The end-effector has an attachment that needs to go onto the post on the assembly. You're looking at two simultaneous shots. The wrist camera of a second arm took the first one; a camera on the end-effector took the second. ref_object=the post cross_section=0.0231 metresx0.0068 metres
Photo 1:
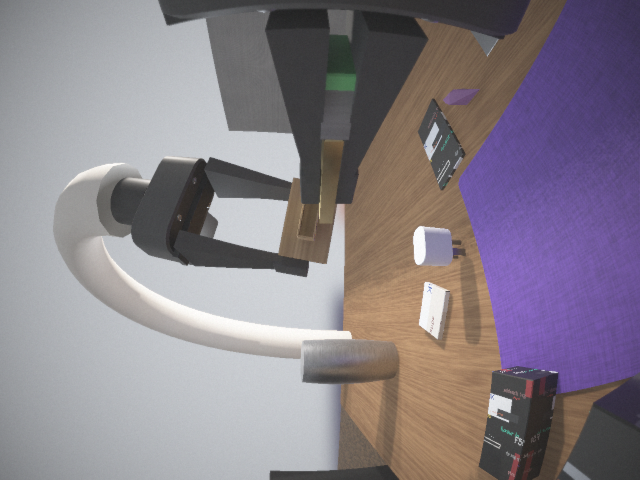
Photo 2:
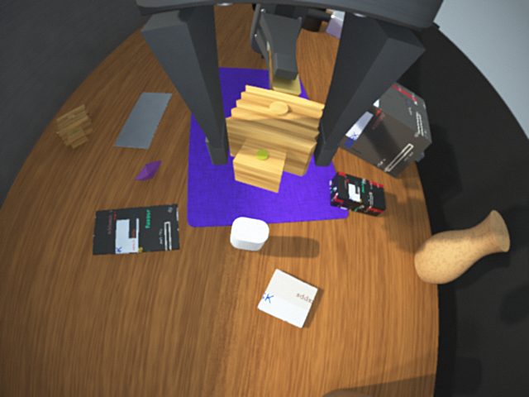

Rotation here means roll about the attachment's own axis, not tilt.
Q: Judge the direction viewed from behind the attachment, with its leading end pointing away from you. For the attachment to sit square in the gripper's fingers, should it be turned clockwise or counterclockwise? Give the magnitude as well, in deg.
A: 0 deg

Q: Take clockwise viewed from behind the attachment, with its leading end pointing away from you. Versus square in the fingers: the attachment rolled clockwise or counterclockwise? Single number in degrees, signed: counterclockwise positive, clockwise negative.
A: 0
